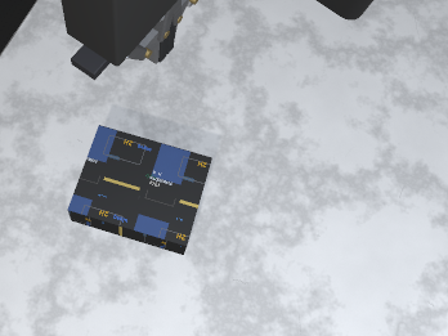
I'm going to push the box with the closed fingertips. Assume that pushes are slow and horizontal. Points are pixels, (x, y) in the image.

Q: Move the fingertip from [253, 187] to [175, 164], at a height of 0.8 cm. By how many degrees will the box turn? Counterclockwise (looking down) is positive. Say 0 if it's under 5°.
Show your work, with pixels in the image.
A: In the image, it goes mostly left.
The center of mass is at [140, 189].
The push's line passes above the center of mass.
Pushing left, above the center of mass, turns it counterclockwise.
Answer: 17
